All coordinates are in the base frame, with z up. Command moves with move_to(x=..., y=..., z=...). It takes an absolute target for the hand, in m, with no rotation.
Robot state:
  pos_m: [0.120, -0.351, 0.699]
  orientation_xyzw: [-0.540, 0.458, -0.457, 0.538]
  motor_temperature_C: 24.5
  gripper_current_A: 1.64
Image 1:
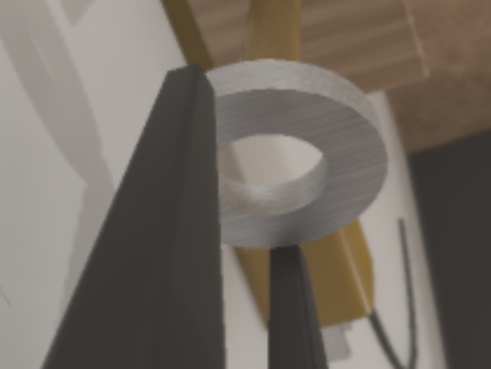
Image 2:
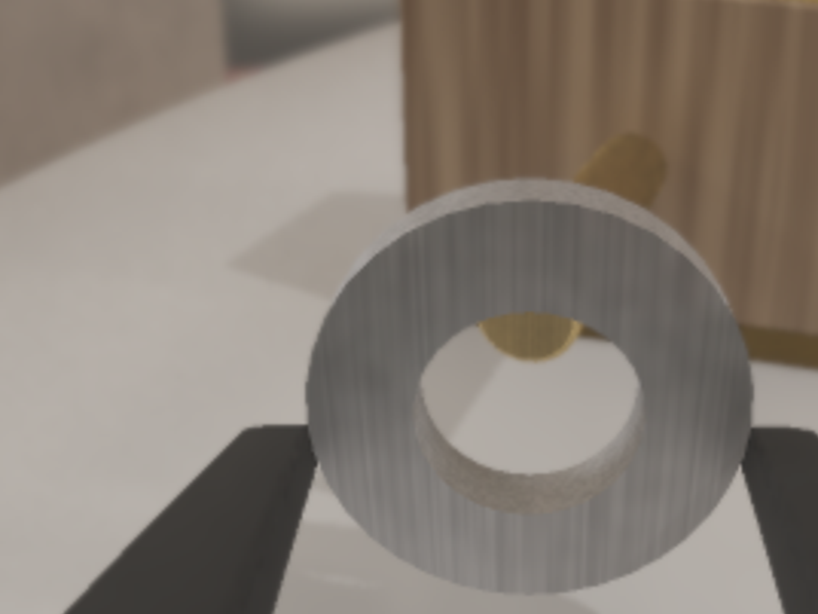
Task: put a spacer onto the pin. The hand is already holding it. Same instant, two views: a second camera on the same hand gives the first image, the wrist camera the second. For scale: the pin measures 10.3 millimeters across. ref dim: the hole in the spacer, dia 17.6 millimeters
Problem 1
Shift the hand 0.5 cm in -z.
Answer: move_to(x=0.120, y=-0.351, z=0.694)
